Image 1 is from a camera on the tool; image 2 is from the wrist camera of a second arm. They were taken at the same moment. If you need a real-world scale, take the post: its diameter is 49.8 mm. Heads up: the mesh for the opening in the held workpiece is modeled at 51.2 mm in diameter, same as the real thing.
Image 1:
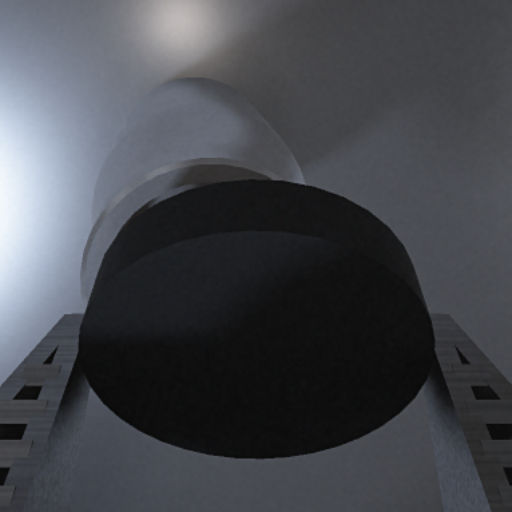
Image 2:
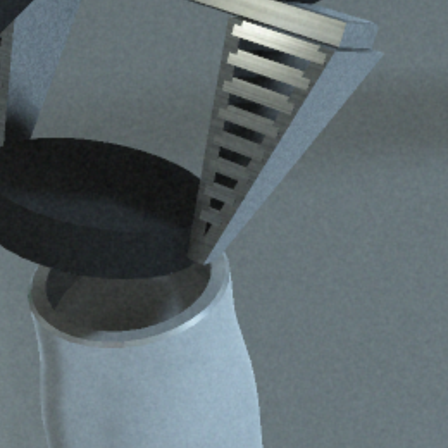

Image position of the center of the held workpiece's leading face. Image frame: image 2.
(92, 225)
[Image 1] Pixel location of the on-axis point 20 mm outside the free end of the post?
(217, 337)
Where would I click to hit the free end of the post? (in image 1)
(210, 282)
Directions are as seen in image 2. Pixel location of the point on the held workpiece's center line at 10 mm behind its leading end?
(99, 187)
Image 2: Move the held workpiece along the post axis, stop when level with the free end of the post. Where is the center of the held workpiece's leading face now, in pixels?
(101, 270)
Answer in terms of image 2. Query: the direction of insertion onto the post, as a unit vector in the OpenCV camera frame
[0.08, 0.83, 0.55]
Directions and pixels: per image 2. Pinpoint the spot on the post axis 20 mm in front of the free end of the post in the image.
(117, 208)
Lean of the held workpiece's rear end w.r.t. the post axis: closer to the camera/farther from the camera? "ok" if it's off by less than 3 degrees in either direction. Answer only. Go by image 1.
Farther
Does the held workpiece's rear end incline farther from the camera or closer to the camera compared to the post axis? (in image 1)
Farther
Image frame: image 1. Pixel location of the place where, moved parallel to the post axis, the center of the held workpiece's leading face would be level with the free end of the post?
(247, 273)
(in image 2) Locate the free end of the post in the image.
(128, 274)
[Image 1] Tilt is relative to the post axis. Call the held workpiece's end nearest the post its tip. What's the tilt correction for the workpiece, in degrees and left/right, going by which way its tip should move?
10° left
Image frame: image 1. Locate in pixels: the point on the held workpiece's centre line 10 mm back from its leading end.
(256, 355)
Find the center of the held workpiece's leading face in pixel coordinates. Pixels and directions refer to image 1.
(256, 307)
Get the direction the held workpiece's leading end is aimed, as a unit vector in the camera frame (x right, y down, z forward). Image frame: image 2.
[-0.20, 0.92, 0.34]
